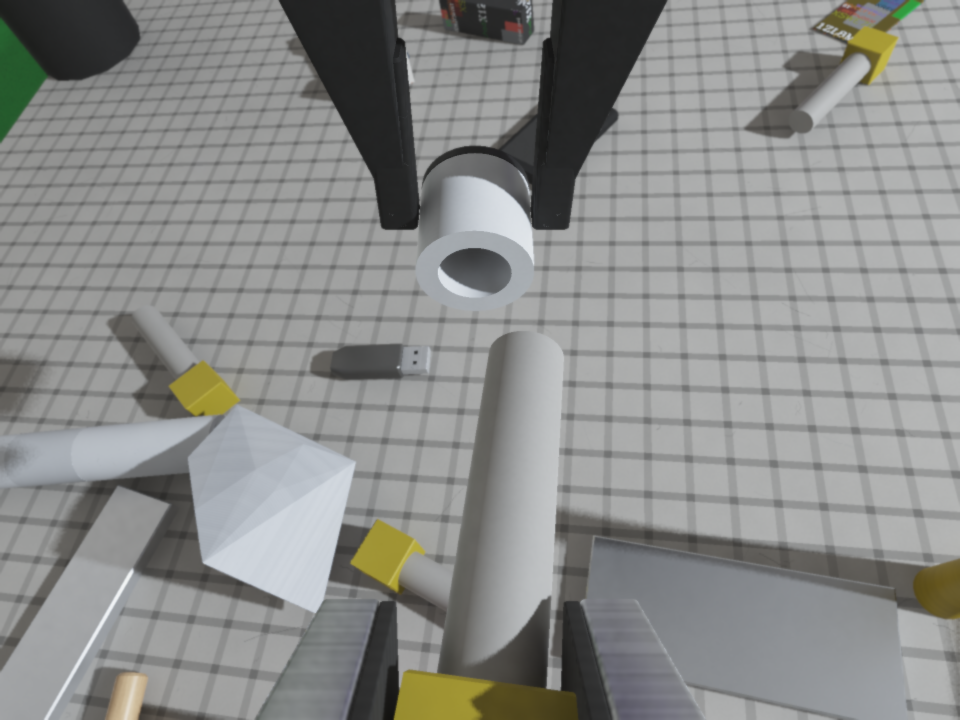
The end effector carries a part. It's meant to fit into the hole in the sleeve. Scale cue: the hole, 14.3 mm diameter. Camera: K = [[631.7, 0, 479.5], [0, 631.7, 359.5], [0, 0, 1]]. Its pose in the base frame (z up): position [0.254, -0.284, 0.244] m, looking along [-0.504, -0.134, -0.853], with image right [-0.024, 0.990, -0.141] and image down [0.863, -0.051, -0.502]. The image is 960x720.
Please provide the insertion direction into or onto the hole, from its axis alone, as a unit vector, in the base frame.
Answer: [-1.00, -0.03, -0.06]
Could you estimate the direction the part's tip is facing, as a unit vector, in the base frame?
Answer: [-0.97, 0.07, -0.22]
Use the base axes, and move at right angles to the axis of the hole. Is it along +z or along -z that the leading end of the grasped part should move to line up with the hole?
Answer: -z
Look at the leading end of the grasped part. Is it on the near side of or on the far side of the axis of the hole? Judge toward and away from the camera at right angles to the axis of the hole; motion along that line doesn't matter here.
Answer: near side
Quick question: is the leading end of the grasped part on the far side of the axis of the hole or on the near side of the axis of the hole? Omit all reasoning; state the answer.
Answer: near side
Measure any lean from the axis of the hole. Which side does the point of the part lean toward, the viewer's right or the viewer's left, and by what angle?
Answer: The viewer's right, 7°
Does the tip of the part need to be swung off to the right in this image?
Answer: No.
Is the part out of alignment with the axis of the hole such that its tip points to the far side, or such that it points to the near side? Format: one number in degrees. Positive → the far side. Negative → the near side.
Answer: 9
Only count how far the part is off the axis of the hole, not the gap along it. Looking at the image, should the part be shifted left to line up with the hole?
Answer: Yes
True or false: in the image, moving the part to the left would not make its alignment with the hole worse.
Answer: True
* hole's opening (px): [474, 273]
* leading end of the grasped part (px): [526, 357]
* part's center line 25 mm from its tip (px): [512, 482]
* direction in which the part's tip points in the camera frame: [0.13, -0.73, 0.67]
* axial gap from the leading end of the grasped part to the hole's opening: 21.1 mm
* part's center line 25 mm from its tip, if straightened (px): [532, 495]
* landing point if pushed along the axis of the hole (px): [521, 266]
